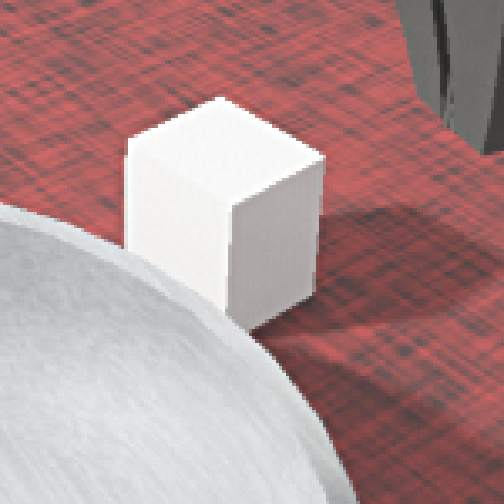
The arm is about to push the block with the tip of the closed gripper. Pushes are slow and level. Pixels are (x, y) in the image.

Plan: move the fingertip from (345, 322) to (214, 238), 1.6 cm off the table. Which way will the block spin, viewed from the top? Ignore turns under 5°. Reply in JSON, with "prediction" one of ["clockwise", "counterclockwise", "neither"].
{"prediction": "clockwise"}
